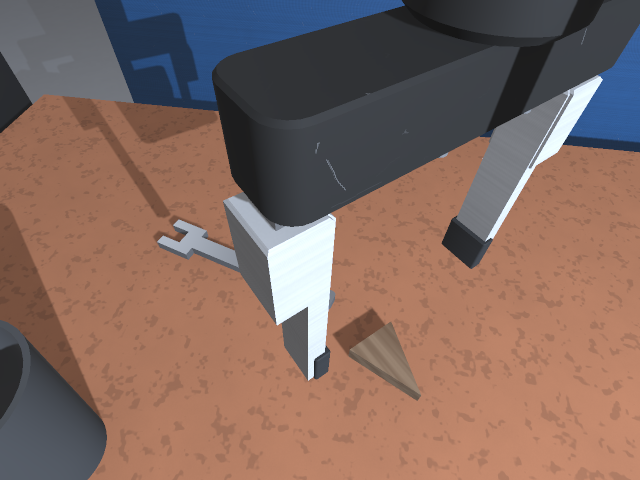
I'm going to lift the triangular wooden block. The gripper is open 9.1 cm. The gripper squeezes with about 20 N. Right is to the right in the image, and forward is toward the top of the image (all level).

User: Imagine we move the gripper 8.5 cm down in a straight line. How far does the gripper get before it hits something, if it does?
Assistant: All the way
